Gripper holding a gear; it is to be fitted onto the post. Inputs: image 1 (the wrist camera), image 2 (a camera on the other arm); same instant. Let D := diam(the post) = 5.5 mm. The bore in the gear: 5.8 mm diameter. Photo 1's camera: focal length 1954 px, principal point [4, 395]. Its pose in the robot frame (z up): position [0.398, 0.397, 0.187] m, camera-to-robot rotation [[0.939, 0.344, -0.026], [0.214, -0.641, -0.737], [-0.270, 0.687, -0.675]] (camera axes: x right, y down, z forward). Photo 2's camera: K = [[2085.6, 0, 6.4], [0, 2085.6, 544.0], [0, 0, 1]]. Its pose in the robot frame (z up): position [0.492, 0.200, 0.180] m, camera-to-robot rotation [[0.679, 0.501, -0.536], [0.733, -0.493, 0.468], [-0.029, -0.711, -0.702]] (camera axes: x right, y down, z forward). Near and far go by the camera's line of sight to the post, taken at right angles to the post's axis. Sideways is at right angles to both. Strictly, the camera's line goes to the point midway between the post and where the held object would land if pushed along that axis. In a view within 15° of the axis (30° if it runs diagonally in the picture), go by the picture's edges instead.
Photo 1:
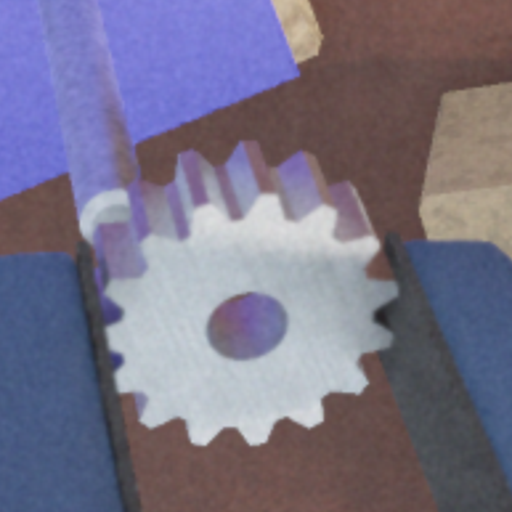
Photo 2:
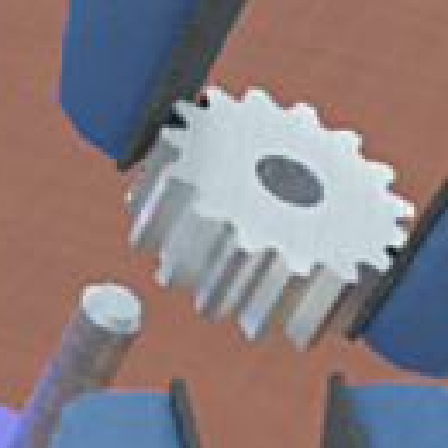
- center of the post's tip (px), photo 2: [117, 301]
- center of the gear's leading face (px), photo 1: [229, 269]
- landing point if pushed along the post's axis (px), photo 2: [198, 339]
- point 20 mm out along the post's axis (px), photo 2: [217, 112]
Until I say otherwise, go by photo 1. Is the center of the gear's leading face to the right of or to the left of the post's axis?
right
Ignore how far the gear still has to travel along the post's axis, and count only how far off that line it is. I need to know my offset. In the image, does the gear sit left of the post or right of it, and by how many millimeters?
Right of it, 7.3 mm
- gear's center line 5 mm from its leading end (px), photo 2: [277, 202]
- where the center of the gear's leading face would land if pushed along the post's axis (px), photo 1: [207, 197]
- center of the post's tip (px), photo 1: [116, 226]
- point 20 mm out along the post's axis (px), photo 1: [150, 379]
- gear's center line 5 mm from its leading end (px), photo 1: [241, 308]
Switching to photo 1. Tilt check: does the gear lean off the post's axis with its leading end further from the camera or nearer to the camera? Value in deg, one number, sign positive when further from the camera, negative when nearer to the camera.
-1
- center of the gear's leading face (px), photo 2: [249, 249]
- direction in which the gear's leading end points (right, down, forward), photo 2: [-0.34, 0.62, 0.71]
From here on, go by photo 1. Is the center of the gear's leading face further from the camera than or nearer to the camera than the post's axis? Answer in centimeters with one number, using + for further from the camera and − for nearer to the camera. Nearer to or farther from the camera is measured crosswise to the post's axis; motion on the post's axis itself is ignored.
-0.04
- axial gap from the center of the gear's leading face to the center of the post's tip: 1.01 cm
